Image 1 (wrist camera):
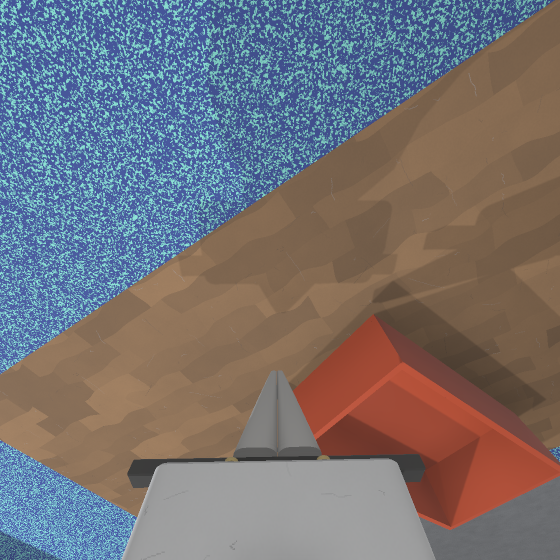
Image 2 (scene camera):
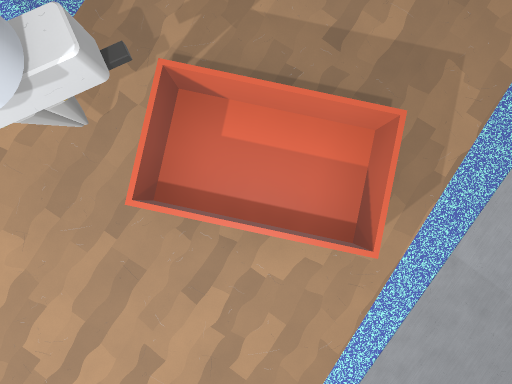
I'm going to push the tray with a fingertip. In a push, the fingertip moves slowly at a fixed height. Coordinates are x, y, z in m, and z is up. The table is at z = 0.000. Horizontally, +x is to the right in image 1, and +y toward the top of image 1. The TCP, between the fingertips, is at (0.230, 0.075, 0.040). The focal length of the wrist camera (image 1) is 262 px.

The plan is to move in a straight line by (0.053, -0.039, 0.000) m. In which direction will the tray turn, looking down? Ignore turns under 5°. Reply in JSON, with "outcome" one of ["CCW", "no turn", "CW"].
{"outcome": "no turn"}
